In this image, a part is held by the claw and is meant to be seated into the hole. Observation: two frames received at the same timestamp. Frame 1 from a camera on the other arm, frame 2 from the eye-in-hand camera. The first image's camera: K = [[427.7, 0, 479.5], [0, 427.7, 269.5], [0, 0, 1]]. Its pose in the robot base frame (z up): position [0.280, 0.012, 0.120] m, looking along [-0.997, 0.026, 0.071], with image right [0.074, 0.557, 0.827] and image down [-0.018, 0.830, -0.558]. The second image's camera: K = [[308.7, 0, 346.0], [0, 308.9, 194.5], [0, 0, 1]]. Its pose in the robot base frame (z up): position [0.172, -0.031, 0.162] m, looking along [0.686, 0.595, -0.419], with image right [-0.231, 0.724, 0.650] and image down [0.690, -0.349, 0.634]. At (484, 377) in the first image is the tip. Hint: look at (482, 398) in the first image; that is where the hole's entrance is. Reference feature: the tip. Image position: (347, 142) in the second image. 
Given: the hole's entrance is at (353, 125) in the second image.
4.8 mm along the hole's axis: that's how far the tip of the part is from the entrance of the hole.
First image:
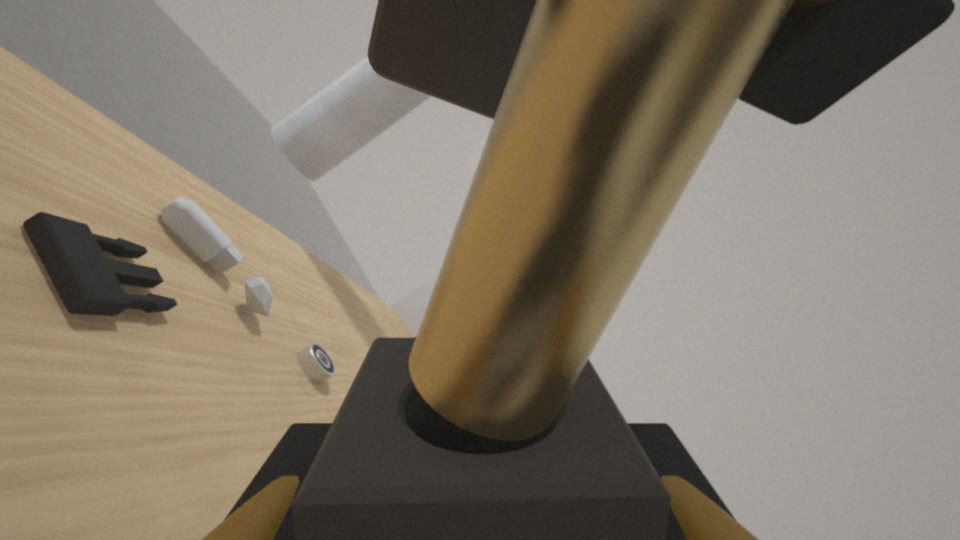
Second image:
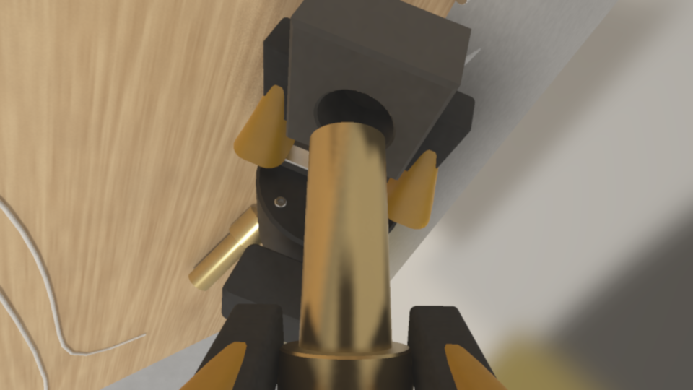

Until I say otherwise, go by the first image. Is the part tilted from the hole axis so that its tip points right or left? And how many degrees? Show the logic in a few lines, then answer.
Tip at (484, 377)
30 mm back along its center line: (578, 170)
If it were straight, that would be at (484, 150)
The difference has a component of 89.9 px right
At about 8.75 px/mm, that's 89.9 / 8.75 = 10.3 mm
Its rear end leans asin(10.3 / 30) = 20° that way, so its tip points left
Answer: 20° left
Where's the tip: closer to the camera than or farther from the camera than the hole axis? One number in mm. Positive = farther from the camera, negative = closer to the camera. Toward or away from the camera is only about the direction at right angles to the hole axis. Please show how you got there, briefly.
The first image: tip at (484, 377), hole at (482, 398)
The second image: tip at (347, 142), hole at (353, 125)
Let g be the gap along the axis, d the offset away from the first image's camera, and s the offset to the right in the first image
s ≈ 0.3 mm
In the first image it looks 2.8 mm out along the axis: 0.85 g + 0.53 d = 2.8
In the second image it looks 5.1 mm out along the axis: 0.73 g - 0.68 d - 0.02 s = 5.1
Solving: g = 4.8 mm, d = -2.4 mm
Answer: -2.4
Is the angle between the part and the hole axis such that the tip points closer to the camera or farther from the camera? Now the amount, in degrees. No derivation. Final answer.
10° farther
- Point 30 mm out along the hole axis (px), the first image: (482, 189)
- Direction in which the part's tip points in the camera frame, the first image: [-0.34, 0.85, 0.40]
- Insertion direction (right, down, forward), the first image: [0.00, 0.97, 0.26]
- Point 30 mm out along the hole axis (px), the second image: (315, 213)
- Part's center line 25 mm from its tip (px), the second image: (346, 230)
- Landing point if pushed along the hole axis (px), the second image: (352, 130)
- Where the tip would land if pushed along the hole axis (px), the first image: (484, 407)
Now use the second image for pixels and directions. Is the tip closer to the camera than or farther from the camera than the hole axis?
Farther
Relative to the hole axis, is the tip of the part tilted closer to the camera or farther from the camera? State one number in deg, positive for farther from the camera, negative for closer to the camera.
-9
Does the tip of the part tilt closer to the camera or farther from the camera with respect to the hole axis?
Closer
